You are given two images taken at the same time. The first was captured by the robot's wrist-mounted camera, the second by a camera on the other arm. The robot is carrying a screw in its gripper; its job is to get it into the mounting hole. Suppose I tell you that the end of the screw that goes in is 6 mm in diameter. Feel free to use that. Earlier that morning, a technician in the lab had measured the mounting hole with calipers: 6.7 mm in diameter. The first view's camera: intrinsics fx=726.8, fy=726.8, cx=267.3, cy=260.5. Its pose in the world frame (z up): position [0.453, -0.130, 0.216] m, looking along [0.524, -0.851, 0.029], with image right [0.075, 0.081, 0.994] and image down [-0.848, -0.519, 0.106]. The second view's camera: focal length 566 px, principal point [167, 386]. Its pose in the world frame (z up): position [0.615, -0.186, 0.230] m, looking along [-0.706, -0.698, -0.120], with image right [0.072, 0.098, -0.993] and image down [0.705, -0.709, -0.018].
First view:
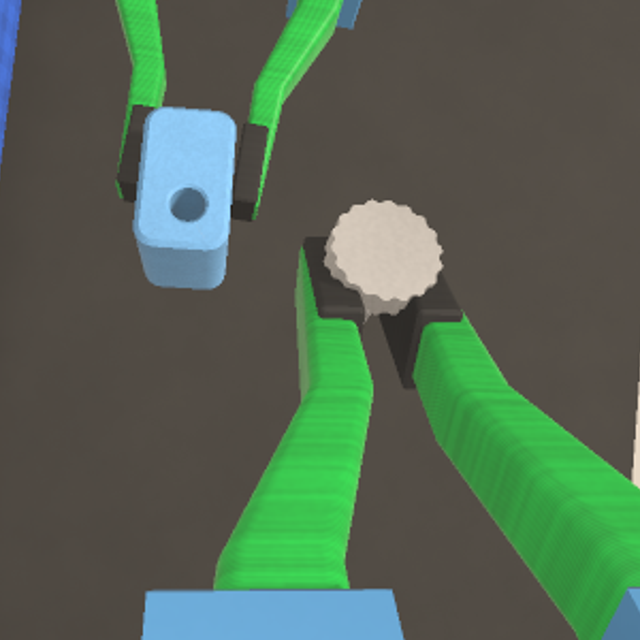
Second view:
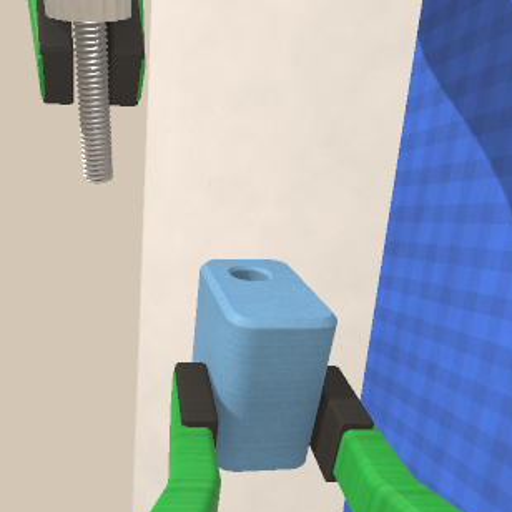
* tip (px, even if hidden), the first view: [330, 340]
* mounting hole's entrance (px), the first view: [187, 203]
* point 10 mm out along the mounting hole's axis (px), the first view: [186, 181]
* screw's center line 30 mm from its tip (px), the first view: [383, 255]
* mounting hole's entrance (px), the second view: [250, 273]
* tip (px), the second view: [98, 178]
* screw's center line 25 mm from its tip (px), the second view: [90, 33]
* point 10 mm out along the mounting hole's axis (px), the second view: [258, 216]
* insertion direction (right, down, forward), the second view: [-0.05, 0.85, 0.52]
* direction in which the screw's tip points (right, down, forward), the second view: [-0.02, 0.75, 0.66]
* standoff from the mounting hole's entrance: 10.2 mm
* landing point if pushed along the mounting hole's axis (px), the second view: [98, 228]
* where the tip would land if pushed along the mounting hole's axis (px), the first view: [321, 352]
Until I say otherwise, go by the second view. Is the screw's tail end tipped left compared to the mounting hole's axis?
yes
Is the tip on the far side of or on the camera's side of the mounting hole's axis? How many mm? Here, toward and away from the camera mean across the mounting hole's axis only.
far side, 22.0 mm
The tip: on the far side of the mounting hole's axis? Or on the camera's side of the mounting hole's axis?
far side
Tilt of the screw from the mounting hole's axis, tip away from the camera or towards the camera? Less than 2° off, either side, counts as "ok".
away
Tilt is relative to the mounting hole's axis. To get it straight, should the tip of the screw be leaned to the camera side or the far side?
Lean it 10.3° to the camera side.
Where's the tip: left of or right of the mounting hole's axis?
left
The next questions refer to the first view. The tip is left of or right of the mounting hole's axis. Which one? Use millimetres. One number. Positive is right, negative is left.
29.6
